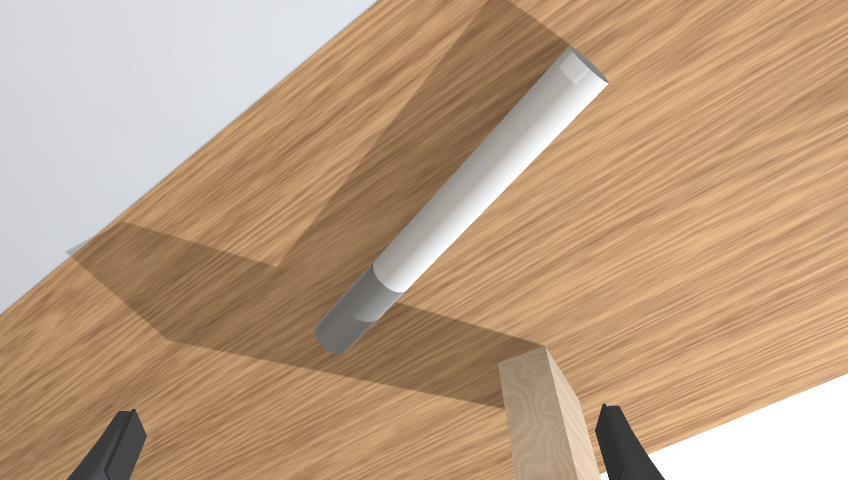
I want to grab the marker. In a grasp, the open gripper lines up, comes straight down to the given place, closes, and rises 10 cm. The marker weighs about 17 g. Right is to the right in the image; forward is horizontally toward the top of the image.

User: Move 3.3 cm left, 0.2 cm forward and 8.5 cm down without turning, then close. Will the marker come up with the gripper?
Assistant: No.

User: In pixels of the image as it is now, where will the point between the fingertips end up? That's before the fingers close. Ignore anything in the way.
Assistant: (287, 215)
